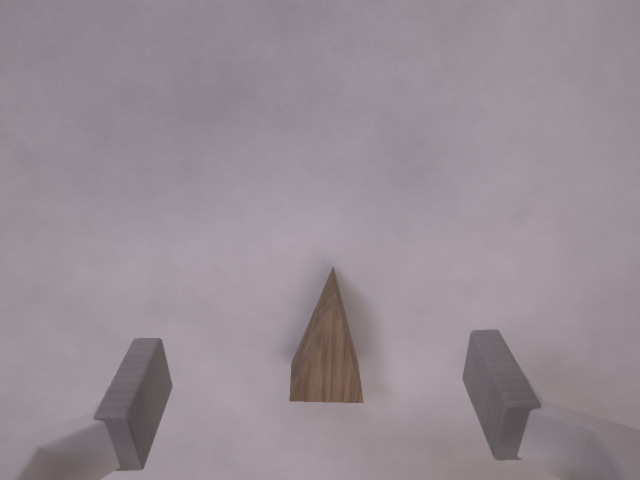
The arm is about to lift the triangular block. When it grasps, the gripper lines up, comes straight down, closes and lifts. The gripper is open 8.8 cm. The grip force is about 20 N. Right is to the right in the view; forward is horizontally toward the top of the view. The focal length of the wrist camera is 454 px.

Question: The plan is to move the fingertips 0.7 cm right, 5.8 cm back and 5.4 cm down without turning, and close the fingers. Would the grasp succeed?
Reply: Yes

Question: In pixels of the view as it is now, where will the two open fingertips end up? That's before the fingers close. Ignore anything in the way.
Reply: (234, 374) and (425, 369)
